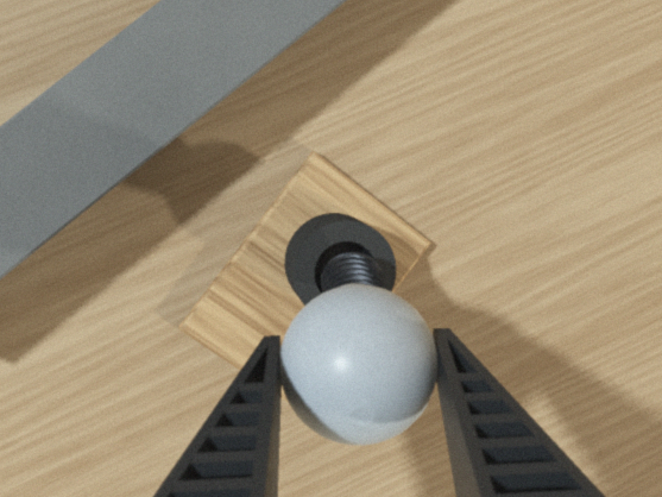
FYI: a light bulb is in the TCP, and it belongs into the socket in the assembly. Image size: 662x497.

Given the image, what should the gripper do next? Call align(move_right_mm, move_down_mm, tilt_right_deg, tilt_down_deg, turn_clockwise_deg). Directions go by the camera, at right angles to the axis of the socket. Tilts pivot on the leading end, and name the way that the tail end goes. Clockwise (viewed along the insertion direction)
align(-0.1, 0.1, 10, -20, 0)
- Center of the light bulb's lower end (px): (351, 277)
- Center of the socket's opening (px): (345, 272)
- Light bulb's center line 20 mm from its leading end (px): (355, 328)
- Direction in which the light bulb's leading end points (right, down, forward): [-0.06, -0.47, 0.88]
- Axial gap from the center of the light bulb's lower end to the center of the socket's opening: 6 mm
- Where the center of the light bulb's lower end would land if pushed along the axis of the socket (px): (346, 272)
